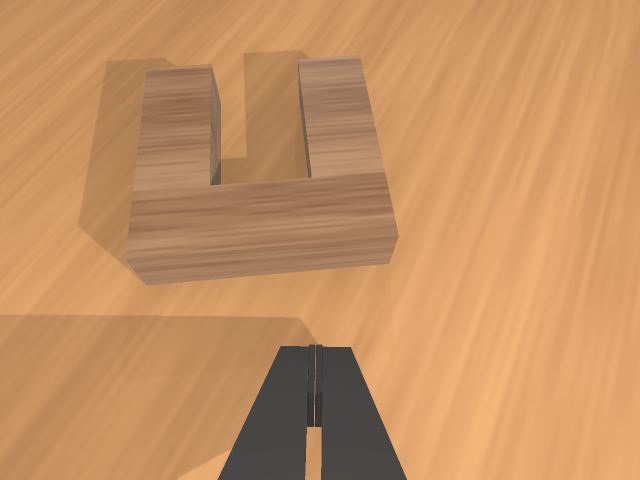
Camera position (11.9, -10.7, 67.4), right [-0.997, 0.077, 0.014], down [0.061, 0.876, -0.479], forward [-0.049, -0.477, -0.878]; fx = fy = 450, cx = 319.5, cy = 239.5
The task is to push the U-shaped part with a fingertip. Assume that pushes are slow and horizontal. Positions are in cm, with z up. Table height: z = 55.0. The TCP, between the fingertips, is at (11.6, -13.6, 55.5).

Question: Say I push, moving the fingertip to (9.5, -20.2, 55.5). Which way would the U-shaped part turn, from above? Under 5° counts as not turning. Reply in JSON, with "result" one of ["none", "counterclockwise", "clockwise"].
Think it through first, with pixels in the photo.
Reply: The push goes from (315, 360) to (364, 158).
In the photo, it goes mostly up.
The center of mass is at (262, 171). Projected to the push's height, it's at (263, 178).
The push's line passes right of the center of mass.
Pushing up, right of the center of mass, turns it counterclockwise.
Answer: {"result": "counterclockwise"}
